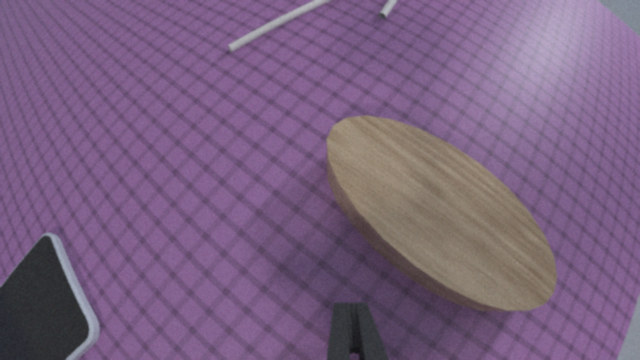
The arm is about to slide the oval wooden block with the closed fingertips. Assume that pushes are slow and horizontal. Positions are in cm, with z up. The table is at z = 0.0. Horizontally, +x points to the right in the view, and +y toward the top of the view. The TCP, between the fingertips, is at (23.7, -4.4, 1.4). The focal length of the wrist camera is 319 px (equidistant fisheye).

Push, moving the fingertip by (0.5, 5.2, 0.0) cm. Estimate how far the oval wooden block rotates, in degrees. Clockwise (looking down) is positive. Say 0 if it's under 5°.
16

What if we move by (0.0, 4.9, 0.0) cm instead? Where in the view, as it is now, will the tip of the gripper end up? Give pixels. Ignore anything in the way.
(347, 192)

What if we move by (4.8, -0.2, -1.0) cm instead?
(452, 303)

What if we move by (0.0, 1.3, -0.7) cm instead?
(348, 276)

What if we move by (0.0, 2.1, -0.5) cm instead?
(348, 257)
